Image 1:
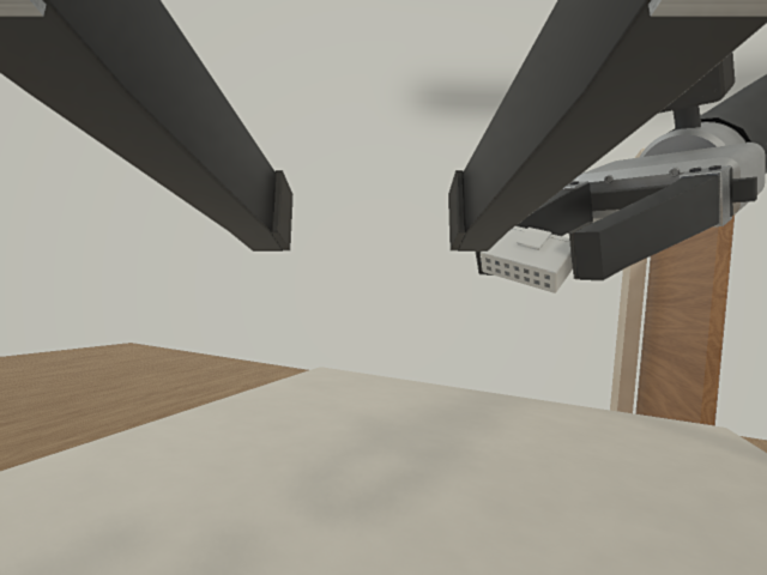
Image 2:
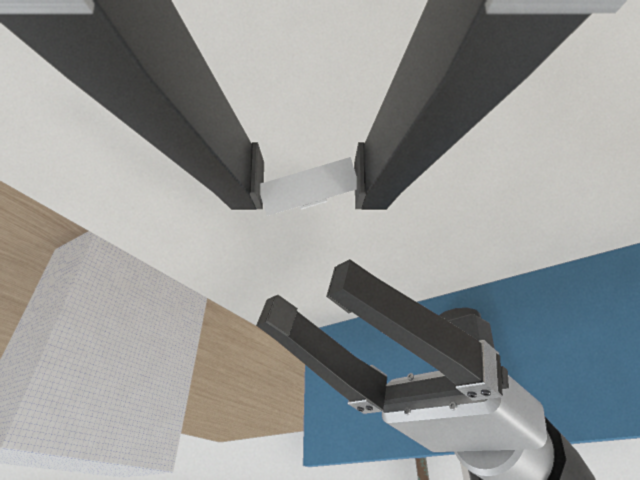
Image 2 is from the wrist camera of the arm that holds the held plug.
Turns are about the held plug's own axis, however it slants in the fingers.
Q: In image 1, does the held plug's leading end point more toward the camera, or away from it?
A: Toward
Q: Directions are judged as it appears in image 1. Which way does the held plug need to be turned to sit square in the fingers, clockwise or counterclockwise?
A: Counterclockwise
